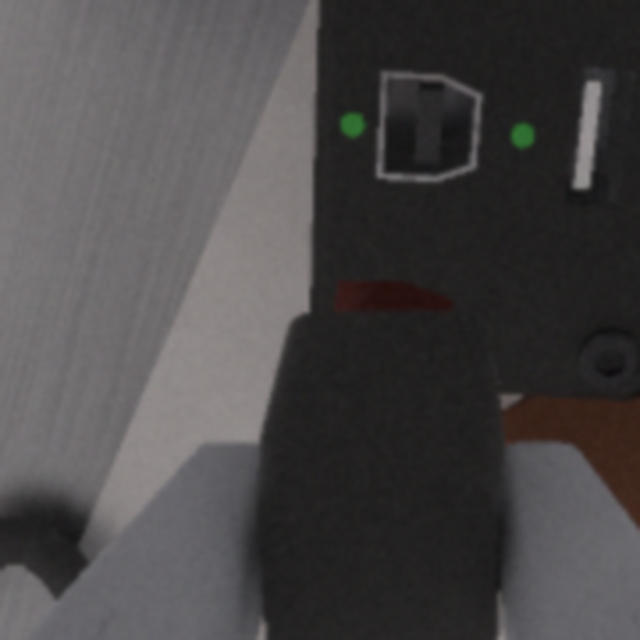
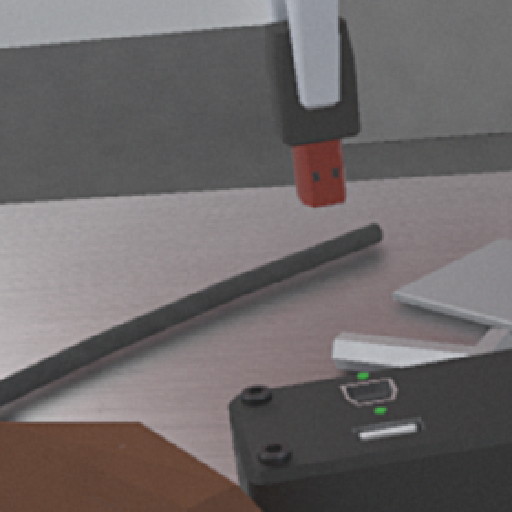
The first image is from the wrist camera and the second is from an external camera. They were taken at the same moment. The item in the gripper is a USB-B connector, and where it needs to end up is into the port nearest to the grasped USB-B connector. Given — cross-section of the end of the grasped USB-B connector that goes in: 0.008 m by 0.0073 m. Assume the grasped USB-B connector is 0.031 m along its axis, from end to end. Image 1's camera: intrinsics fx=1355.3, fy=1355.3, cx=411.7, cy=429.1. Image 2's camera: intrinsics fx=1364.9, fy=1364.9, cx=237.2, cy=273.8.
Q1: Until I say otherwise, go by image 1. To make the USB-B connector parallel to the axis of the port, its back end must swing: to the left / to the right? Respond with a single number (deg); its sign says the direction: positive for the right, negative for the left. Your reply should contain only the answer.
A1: 0
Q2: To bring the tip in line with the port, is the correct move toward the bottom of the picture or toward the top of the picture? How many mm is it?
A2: 4.5 mm up
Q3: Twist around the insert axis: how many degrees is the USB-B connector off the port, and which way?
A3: 4°, counterclockwise
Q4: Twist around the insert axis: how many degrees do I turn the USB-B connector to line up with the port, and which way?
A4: 4°, clockwise
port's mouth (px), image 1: (429, 128)
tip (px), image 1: (396, 338)
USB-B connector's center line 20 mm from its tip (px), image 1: (386, 485)
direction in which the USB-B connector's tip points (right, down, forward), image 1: [0.01, -0.44, 0.90]
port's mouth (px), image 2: (370, 392)
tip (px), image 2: (324, 200)
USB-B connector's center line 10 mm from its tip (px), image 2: (318, 145)
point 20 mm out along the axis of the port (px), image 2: (360, 292)
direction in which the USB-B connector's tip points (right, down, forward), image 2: [0.12, 0.93, 0.36]
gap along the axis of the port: 37.6 mm
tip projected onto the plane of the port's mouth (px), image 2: (344, 392)
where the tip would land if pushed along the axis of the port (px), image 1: (406, 178)
